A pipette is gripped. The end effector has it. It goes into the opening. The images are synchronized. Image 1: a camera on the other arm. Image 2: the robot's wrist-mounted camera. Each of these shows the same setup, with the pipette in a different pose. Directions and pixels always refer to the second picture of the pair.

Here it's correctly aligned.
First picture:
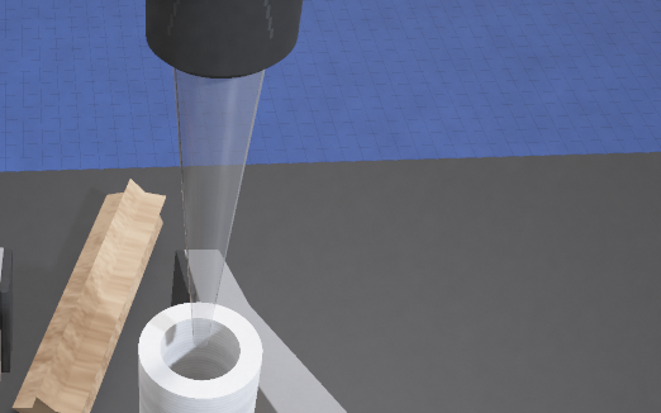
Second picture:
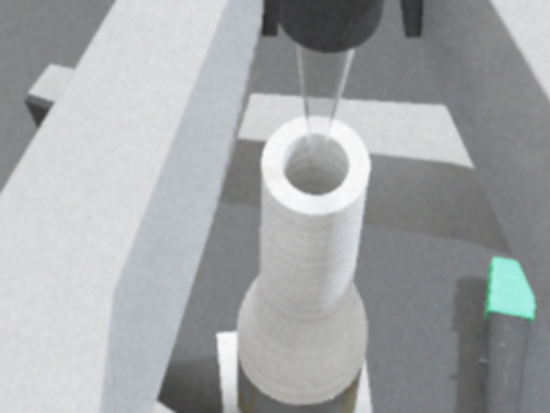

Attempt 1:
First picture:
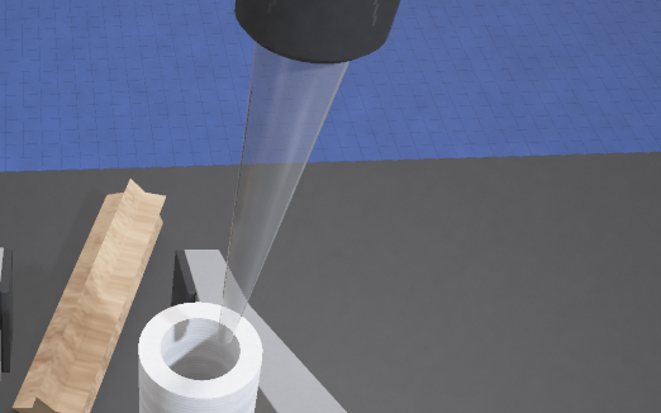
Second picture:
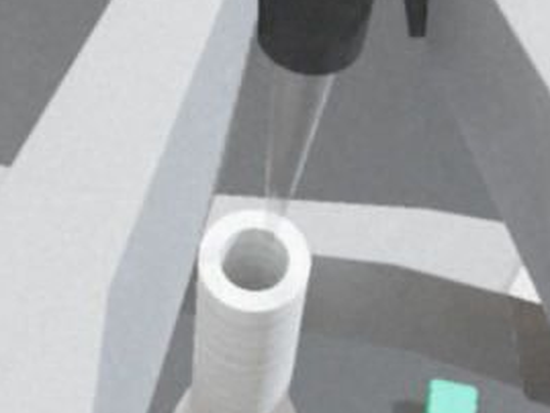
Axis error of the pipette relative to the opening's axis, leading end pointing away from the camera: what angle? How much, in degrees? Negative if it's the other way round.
-6
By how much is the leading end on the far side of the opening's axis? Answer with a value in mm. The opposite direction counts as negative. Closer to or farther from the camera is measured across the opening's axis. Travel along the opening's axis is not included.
2.4
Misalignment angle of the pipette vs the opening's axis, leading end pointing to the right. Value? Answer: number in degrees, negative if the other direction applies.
-2

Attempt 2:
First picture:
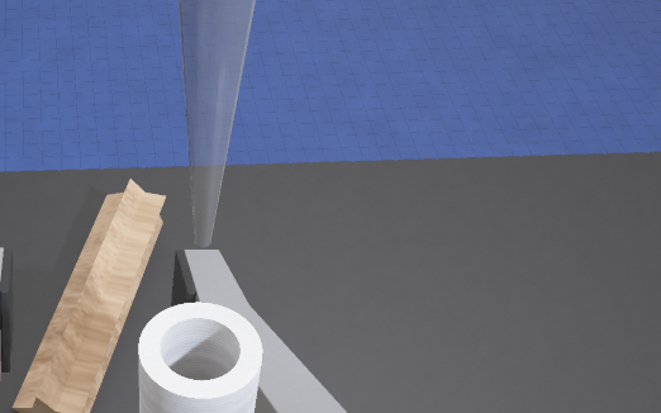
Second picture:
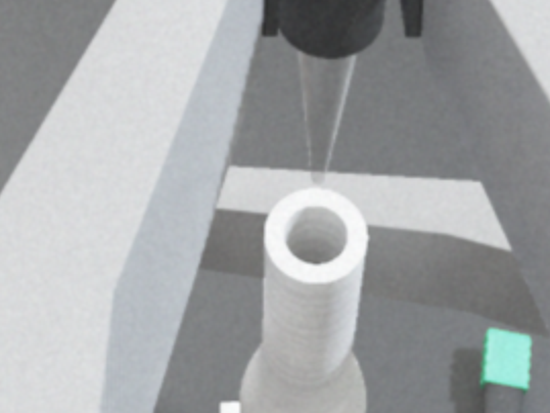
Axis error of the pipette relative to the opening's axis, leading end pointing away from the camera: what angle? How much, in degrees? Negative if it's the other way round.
0
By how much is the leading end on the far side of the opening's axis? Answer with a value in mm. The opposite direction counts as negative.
-0.4
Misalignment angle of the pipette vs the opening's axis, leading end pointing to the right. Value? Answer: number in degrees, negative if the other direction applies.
0

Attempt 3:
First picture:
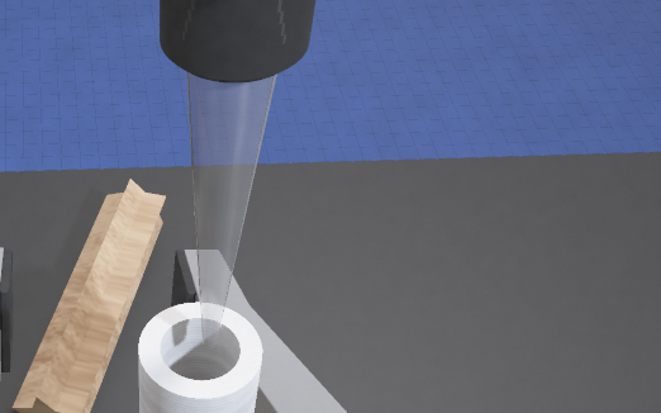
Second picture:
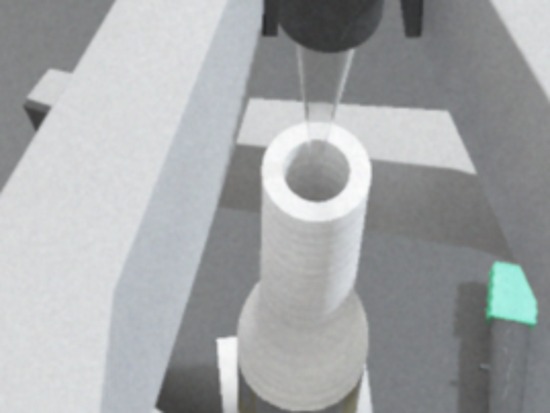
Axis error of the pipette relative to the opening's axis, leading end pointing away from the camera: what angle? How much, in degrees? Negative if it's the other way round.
0
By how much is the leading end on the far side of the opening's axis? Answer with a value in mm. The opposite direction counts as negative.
1.7
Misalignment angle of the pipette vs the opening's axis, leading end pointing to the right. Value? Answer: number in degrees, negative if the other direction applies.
0

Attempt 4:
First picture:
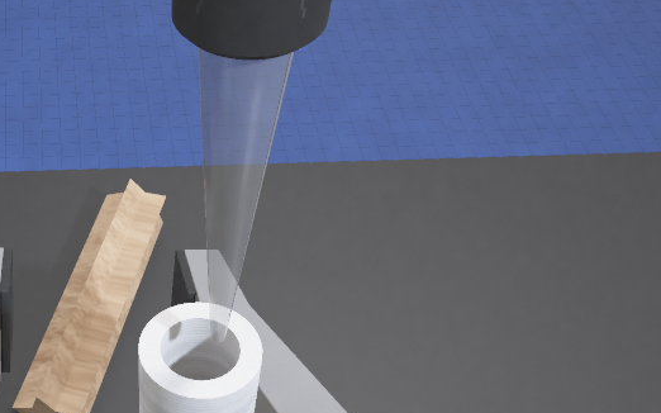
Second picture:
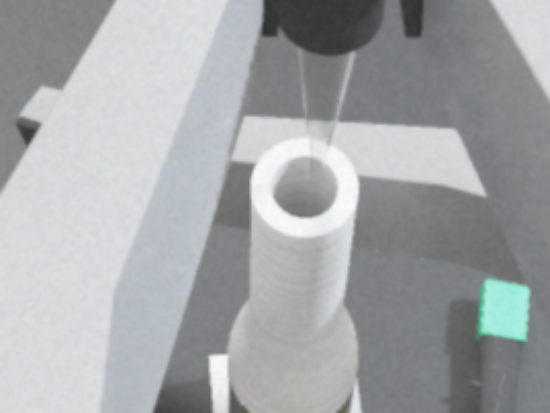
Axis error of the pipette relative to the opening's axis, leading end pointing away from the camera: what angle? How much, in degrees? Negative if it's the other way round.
-1
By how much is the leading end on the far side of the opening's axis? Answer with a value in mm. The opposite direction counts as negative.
1.5
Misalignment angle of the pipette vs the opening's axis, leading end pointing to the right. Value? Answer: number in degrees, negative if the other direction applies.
0

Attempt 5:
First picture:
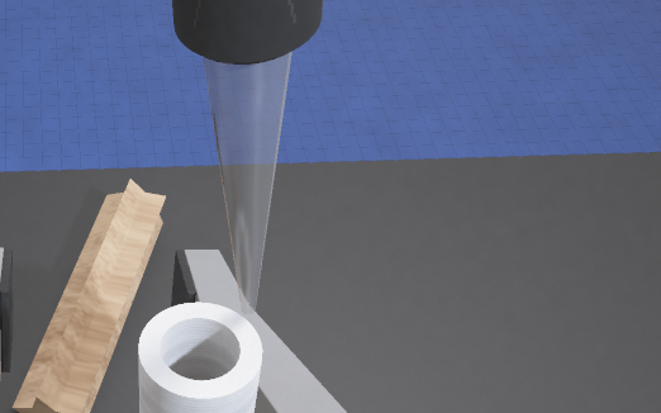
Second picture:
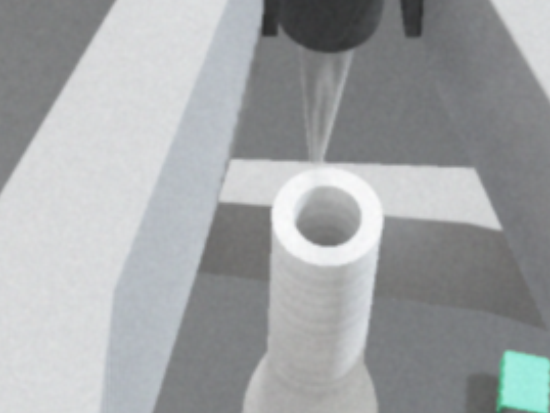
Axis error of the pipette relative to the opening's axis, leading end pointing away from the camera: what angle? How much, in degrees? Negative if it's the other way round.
6
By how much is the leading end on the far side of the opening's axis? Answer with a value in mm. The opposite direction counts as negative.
9.4
